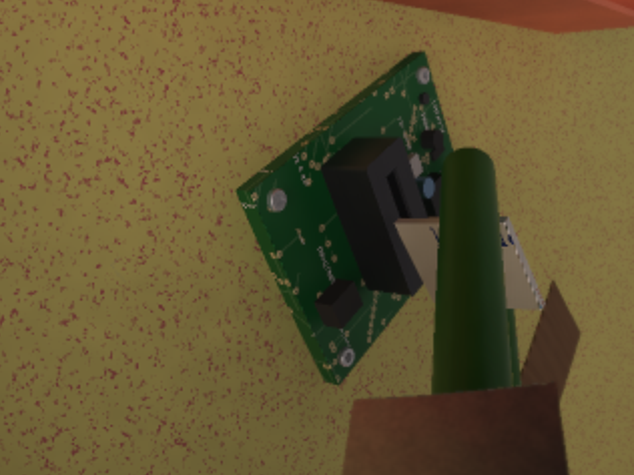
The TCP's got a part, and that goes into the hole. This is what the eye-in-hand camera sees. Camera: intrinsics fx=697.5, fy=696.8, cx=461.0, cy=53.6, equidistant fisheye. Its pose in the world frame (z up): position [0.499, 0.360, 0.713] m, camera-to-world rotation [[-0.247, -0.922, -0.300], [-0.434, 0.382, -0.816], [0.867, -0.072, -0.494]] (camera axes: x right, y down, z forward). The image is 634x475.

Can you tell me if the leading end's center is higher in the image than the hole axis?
no
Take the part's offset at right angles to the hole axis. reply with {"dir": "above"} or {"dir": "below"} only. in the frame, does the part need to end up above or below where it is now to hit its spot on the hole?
{"dir": "above"}
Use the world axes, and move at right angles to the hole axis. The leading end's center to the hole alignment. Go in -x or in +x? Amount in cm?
0.8 cm +x
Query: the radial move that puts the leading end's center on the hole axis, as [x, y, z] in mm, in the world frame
[8.5, -6.0, 0.0]
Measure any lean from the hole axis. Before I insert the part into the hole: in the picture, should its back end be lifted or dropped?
Dropped
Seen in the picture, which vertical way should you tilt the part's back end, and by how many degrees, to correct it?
Down, 3°
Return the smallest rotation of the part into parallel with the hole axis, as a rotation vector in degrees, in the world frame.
[6, -8, 0]
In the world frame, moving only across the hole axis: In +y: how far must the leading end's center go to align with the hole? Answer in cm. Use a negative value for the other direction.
-0.6
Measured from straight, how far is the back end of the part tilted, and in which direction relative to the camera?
10°, toward the camera
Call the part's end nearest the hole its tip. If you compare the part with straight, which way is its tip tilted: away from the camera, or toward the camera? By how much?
Away from the camera, 10 degrees
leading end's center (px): (415, 261)
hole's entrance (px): (406, 218)
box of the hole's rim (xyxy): [388, 170, 423, 263]
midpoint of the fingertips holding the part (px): (480, 245)
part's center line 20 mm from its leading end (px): (481, 263)
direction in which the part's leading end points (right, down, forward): [-0.77, 0.16, 0.62]
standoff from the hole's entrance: 0.3 cm
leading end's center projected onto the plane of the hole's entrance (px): (404, 260)
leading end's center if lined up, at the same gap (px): (418, 219)
